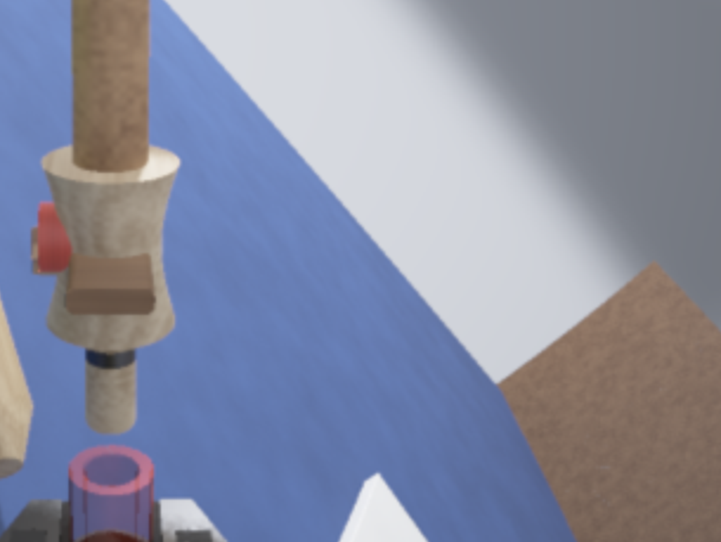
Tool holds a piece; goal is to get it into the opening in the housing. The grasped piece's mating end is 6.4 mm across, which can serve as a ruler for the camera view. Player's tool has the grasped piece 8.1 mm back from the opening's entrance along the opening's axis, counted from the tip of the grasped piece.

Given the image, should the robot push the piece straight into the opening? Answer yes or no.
Yes. It's lined up and straight, so guide it straight in.
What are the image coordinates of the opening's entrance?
x=111, y=469
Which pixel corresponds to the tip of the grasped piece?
x=110, y=421
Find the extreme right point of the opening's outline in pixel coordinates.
x=138, y=469
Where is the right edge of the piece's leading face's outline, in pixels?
x=135, y=421
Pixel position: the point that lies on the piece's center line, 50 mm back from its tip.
x=110, y=36
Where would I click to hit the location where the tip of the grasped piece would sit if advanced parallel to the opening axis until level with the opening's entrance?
x=110, y=470
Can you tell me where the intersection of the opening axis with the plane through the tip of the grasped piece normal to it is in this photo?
x=111, y=420
